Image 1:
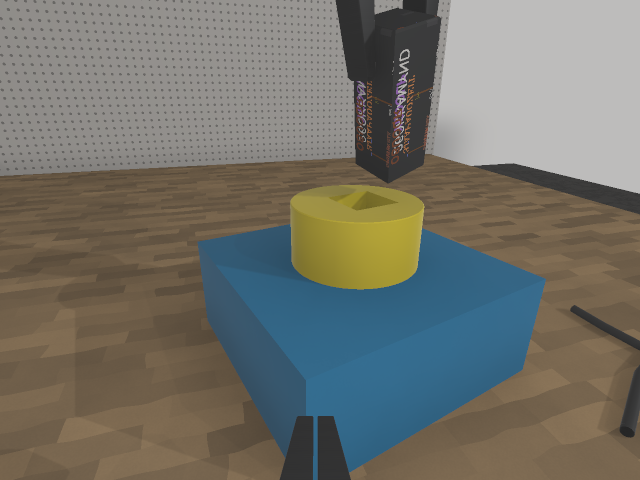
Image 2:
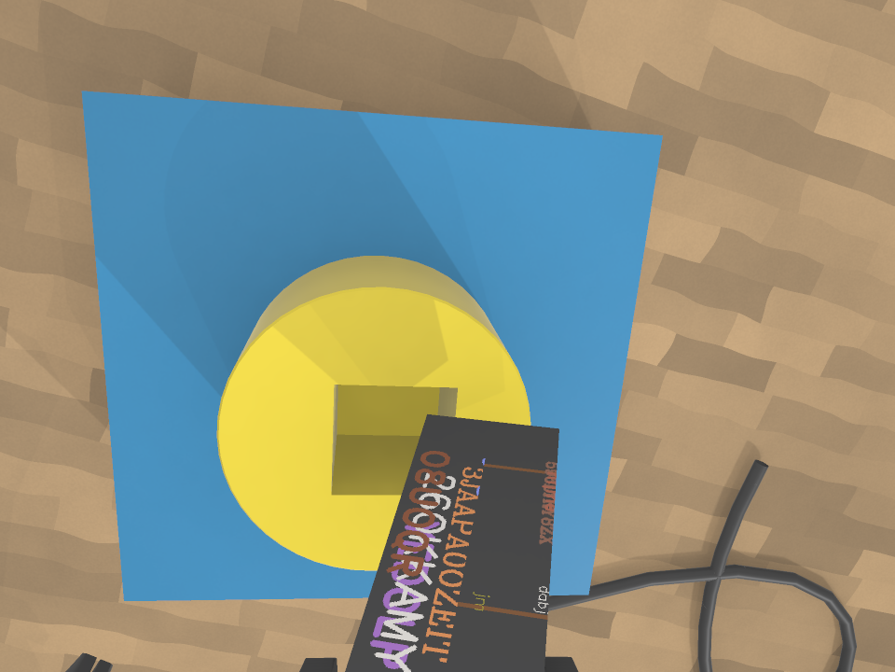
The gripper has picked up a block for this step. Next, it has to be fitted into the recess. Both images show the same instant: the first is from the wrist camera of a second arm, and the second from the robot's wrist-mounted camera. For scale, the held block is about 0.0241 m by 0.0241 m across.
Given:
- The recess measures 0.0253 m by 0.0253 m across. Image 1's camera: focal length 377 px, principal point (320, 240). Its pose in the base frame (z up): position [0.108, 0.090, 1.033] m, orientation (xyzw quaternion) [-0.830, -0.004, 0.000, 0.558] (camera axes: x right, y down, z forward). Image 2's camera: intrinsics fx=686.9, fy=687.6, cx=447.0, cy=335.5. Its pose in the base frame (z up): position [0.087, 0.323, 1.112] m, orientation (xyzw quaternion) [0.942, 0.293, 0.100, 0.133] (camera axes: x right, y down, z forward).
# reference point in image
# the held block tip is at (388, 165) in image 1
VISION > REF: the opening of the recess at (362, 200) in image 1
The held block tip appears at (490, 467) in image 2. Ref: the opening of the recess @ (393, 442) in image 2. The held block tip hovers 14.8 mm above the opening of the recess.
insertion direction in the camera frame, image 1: [0.00, 0.93, 0.38]
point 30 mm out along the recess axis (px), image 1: (365, 137)
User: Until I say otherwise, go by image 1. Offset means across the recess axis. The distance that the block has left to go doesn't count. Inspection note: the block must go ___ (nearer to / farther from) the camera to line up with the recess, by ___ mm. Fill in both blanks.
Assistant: Nearer to, 13.3 mm
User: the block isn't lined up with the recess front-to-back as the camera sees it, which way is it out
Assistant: back, away from the camera
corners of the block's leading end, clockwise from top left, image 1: (358, 165), (389, 149), (420, 166), (387, 183)
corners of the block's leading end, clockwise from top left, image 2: (432, 415), (554, 428), (545, 515), (434, 501)
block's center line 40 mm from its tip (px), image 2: (456, 659)
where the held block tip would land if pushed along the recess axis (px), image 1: (386, 194)
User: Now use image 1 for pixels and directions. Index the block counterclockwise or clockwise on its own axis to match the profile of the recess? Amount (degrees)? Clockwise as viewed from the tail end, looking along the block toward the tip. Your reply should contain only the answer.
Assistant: clockwise, 4°
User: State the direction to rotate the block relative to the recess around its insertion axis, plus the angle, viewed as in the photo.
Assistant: clockwise, 4°
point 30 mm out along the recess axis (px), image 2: (400, 523)
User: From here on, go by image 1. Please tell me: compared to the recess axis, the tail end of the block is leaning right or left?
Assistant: left
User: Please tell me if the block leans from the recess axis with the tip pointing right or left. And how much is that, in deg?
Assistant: right, 2°
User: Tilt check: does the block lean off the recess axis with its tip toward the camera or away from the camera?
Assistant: away
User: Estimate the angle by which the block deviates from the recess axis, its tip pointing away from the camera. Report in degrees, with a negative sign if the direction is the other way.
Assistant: 22
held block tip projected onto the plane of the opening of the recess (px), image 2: (478, 432)
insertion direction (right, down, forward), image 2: [-0.11, -0.31, 0.94]
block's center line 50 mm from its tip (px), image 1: (394, 63)
